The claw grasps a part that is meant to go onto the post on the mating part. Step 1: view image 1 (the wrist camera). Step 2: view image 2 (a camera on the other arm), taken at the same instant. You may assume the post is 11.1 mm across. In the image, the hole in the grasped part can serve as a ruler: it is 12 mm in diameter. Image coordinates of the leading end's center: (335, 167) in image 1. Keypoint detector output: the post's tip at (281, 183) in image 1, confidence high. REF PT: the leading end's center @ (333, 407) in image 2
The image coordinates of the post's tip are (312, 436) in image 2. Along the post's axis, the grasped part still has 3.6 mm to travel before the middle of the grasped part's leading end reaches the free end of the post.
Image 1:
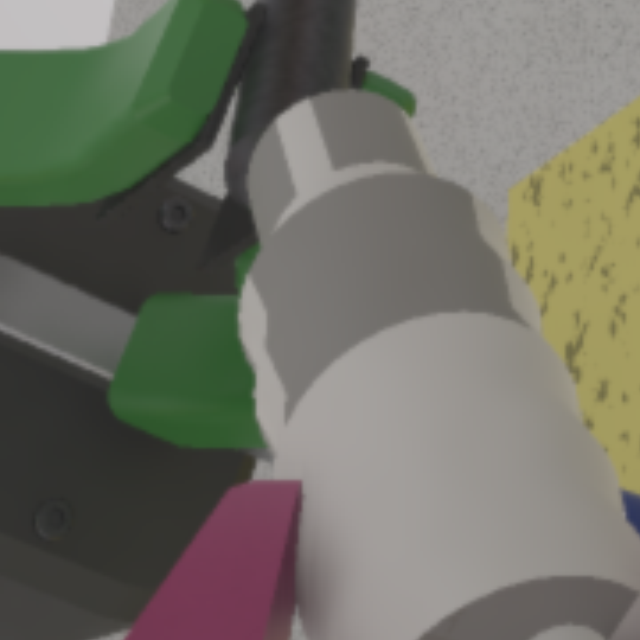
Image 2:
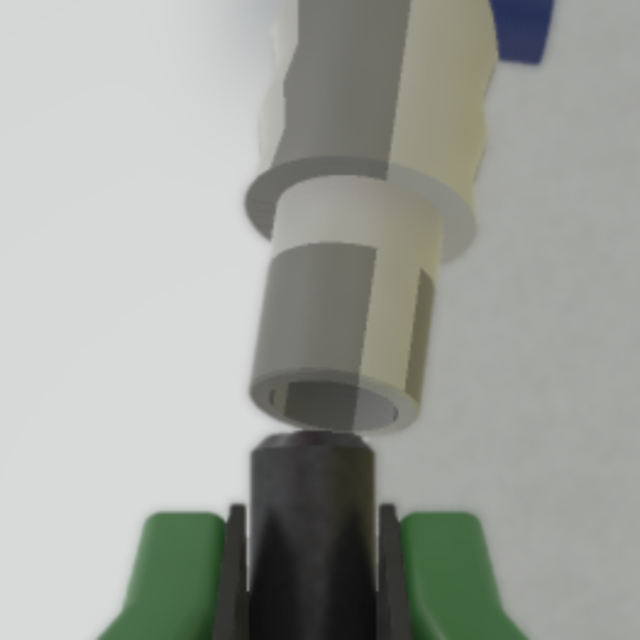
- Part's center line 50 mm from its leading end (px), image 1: (475, 587)
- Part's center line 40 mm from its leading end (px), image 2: (386, 31)
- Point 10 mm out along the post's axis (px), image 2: (312, 322)
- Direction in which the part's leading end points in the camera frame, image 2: [-0.14, 0.96, -0.25]
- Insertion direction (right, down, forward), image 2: [0.00, 1.00, -0.02]
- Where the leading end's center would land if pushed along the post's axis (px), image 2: (333, 445)
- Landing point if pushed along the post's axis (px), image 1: (338, 142)

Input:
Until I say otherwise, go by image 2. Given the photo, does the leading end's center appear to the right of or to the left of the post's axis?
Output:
Right

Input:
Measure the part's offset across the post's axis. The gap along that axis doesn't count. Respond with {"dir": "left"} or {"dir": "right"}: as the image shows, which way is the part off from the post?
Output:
{"dir": "right"}

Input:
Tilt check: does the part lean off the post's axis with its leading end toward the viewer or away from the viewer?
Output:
Toward

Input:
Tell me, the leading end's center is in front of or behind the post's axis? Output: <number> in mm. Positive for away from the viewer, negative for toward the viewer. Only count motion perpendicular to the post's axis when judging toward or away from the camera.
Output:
6.8

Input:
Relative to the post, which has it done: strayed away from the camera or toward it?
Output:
away

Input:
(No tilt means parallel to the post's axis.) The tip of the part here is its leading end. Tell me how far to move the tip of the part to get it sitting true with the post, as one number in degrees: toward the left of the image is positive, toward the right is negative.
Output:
-8°

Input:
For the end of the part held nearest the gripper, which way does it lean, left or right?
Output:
right

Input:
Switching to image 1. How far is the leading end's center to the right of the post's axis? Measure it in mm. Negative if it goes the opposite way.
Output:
4.8

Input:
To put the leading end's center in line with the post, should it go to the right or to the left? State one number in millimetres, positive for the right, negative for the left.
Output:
-4.8
